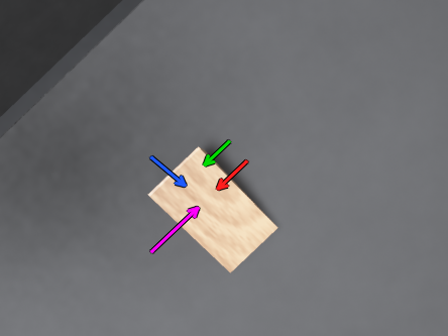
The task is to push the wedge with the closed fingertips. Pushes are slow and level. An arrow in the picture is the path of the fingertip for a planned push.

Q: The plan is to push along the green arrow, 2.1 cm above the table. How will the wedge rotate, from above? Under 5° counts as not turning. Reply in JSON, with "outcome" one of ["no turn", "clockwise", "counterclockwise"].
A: {"outcome": "counterclockwise"}
